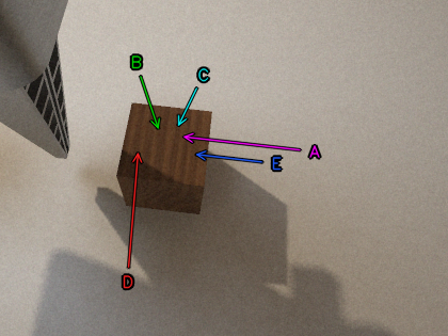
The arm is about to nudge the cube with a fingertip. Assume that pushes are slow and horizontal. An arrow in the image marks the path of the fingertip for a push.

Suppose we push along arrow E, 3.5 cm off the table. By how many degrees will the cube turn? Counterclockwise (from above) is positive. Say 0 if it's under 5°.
0
